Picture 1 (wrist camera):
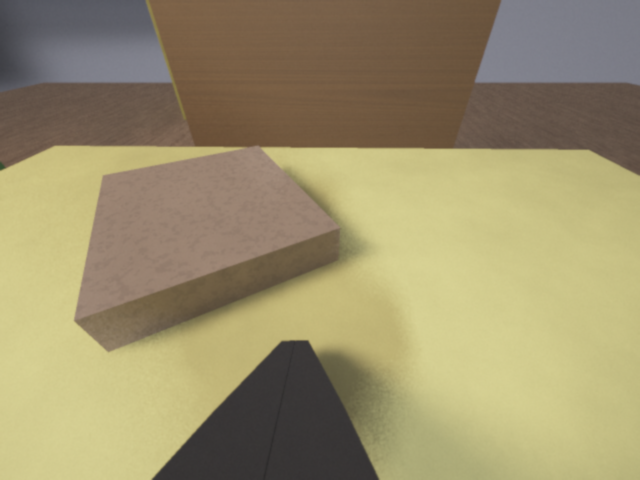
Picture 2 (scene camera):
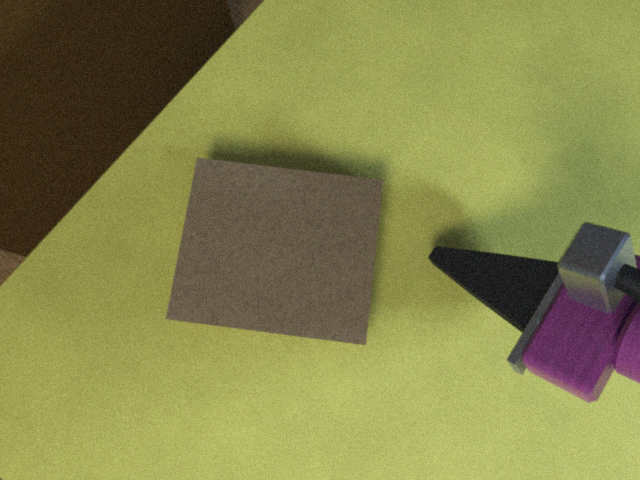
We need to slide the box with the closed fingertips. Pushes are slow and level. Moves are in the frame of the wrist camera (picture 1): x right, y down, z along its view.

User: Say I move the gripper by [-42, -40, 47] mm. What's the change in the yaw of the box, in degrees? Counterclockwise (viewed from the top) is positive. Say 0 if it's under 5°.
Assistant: 0

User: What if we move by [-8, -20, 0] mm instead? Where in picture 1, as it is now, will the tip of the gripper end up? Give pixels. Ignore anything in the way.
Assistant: [276, 303]

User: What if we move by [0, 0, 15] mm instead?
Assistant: [298, 336]

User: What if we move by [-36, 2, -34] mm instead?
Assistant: [159, 408]
